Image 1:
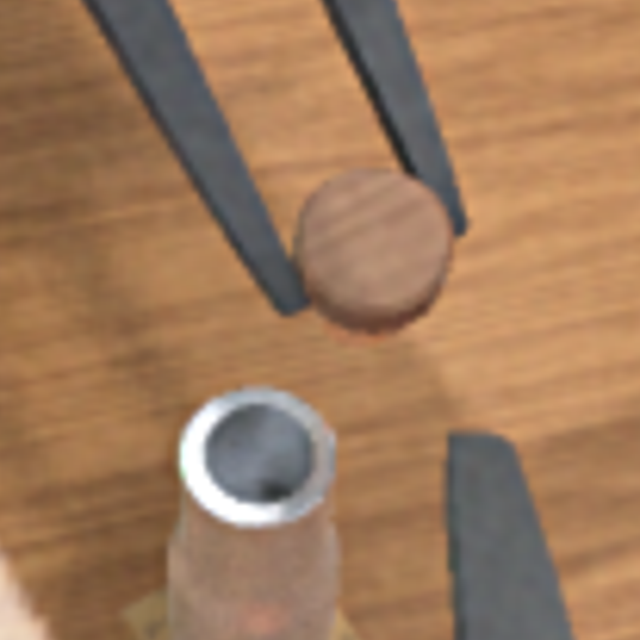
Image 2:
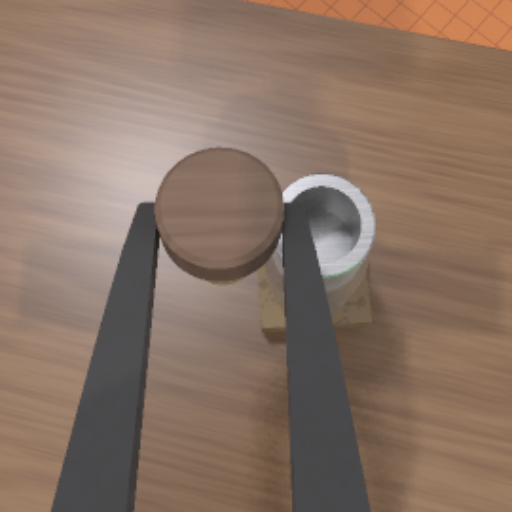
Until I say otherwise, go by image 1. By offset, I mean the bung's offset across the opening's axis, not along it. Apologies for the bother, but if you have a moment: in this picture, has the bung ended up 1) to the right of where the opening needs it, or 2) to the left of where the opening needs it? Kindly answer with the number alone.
1

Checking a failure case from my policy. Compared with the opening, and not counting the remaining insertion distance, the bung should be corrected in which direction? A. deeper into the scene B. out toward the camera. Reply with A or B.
B

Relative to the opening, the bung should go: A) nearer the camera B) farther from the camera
A

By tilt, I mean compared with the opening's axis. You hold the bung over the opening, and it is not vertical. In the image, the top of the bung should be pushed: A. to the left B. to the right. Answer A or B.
A

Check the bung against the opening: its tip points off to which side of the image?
Left

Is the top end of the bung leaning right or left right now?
Right

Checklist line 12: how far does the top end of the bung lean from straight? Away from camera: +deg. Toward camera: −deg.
-9.2°
